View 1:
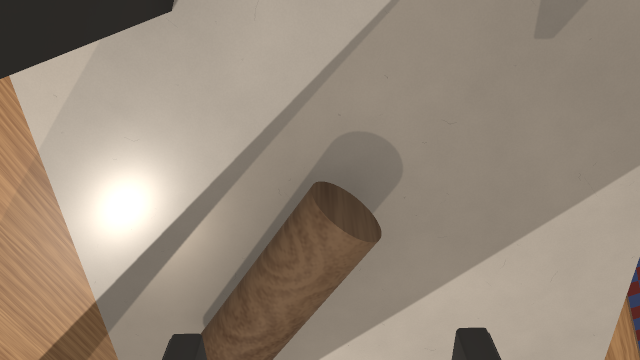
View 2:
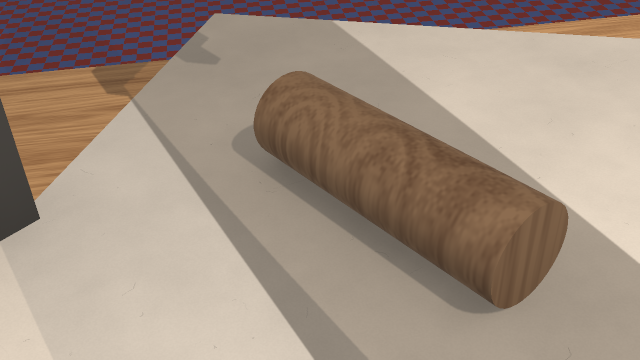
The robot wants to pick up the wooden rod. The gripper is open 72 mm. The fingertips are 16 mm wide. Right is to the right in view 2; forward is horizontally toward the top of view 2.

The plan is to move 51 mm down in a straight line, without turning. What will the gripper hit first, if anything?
Nothing
